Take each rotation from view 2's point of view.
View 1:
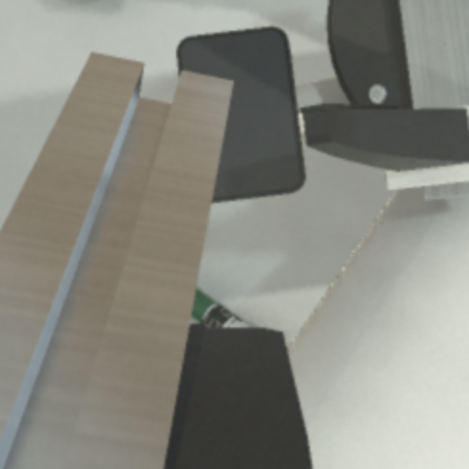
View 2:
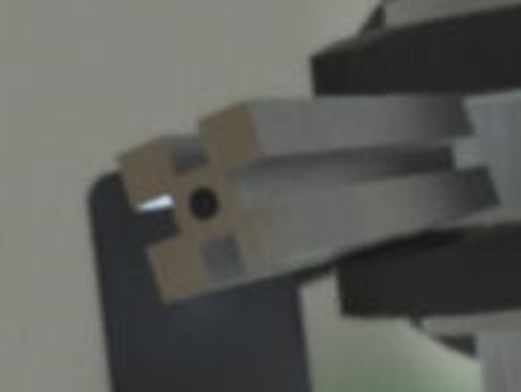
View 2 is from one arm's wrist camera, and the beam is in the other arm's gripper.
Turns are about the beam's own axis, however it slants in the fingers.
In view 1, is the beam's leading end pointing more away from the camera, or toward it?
Away
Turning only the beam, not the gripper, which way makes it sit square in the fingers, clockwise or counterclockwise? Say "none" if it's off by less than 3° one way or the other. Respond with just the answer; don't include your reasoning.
Clockwise
